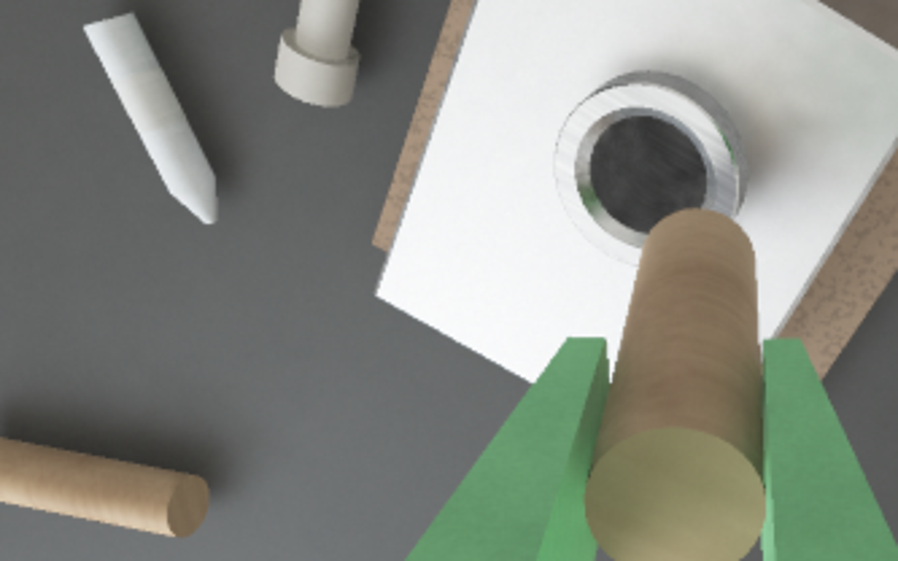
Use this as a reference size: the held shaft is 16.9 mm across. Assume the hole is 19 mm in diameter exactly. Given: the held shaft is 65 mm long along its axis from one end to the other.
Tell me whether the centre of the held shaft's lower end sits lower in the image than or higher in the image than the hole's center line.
lower
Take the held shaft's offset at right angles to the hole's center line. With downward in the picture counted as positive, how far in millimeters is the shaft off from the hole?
+7.2 mm
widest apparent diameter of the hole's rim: 127 px
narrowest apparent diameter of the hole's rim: 111 px
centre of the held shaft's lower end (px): [698, 265]
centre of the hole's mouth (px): [644, 180]
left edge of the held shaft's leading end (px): [640, 264]
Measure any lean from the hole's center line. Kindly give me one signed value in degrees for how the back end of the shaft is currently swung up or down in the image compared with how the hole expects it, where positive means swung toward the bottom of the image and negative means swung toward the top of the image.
-3°
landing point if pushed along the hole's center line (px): [719, 231]
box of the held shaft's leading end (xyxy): [640, 208, 756, 318]
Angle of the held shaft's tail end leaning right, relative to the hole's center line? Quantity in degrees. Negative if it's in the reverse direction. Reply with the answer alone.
12
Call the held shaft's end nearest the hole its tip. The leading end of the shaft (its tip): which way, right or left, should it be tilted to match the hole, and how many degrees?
Right, 12°
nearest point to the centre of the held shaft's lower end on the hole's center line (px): [617, 211]
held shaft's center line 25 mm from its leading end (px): [691, 334]
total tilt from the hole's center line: 13°
